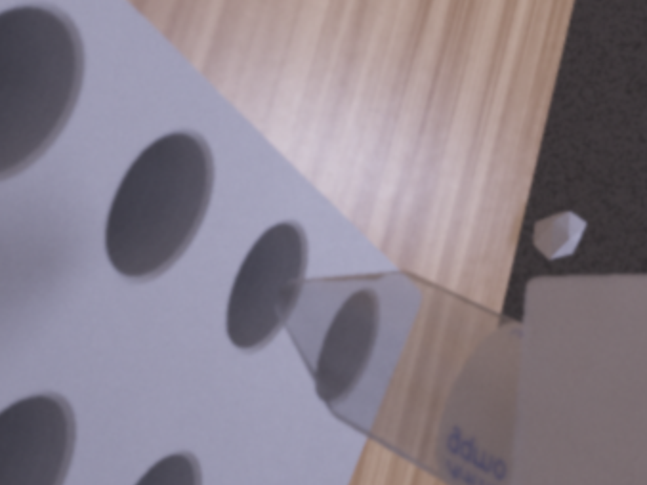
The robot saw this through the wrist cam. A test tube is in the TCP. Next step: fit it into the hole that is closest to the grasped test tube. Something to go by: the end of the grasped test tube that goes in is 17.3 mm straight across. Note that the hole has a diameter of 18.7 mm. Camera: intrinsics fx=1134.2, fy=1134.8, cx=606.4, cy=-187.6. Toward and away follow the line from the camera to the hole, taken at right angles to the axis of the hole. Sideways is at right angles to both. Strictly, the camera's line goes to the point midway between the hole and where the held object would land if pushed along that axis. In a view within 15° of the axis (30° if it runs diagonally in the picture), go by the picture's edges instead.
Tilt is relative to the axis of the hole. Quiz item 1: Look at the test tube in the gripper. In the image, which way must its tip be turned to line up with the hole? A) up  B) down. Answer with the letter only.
B
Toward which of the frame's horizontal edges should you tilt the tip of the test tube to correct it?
Toward the bottom edge
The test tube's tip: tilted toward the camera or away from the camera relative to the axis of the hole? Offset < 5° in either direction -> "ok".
Away
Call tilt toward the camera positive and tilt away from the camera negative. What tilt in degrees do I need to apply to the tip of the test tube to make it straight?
+10.4°
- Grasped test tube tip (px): (288,297)
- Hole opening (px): (162,205)
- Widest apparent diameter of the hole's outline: 155 px
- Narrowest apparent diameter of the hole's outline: 85 px
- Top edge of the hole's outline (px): (193,136)
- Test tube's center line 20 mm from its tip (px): (407,360)
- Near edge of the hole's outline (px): (120,190)
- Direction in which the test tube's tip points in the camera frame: [-0.83, -0.13, 0.54]
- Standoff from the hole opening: 22.3 mm
